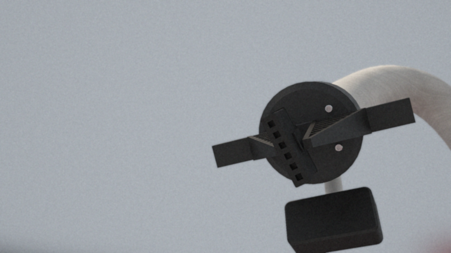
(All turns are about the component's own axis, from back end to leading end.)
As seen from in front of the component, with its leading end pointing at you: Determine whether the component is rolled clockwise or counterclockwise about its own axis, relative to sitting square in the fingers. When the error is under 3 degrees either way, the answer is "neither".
Counterclockwise
